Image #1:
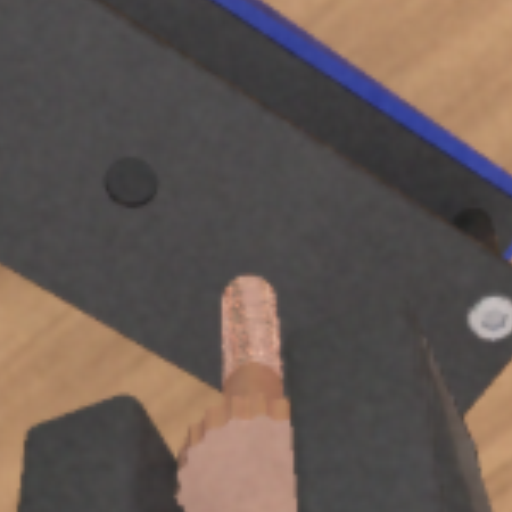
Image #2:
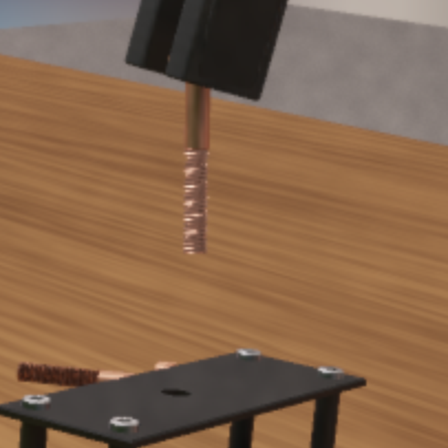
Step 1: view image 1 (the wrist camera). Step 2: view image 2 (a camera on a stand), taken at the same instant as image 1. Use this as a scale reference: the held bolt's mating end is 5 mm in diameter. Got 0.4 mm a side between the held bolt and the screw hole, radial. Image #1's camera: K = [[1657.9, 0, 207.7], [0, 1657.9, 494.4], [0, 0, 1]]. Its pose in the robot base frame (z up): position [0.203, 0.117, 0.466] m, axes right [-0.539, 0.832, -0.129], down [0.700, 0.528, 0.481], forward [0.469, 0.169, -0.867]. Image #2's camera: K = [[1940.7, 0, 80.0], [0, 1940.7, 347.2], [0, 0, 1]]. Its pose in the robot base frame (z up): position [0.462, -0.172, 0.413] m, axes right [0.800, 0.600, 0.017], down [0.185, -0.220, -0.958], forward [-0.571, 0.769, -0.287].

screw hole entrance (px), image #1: (131, 182)
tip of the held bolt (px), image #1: (248, 298)
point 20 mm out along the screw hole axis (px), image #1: (114, 261)
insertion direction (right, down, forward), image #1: [0.04, -0.54, 0.84]
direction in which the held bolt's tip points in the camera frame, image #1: [0.00, -0.47, 0.88]
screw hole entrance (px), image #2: (175, 392)
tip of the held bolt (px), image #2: (194, 252)
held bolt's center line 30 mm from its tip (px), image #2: (197, 97)
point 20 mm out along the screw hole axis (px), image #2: (185, 290)
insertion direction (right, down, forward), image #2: [-0.08, 0.98, 0.20]
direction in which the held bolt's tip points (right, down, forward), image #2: [-0.01, 0.99, 0.16]
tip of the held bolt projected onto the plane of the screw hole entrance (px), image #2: (183, 378)
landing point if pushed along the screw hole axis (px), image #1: (253, 194)

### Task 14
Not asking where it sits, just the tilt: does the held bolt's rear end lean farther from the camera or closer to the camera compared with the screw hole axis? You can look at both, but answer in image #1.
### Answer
closer

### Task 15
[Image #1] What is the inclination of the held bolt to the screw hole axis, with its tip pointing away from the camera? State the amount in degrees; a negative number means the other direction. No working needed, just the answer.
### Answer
4.5

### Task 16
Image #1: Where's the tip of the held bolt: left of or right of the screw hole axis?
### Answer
right
